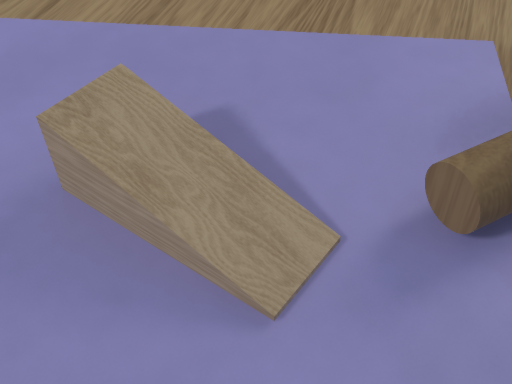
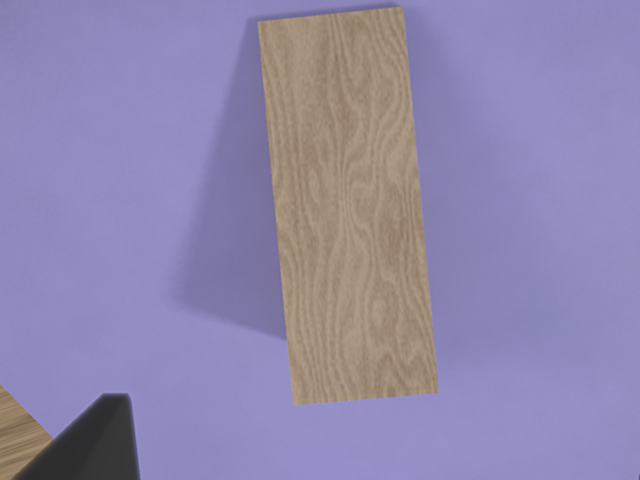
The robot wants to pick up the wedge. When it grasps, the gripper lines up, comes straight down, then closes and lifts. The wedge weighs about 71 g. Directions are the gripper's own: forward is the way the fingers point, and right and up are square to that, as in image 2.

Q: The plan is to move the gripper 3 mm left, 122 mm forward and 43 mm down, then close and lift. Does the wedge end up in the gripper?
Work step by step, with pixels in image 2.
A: Open fingertips: [235, 329] and [447, 328]
Their height above the table: 9 mm
Way in: clear.
The fingers overlap it by 31 mm from their tips.
Width at the pads: 46 mm
Once gripped, the pads press on it head-on.
Weight: about 71 g
Center of mass: [351, 248], 35 mm horizontally from the middle of where it's gripped
The pads can hold that.
Answer: Yes
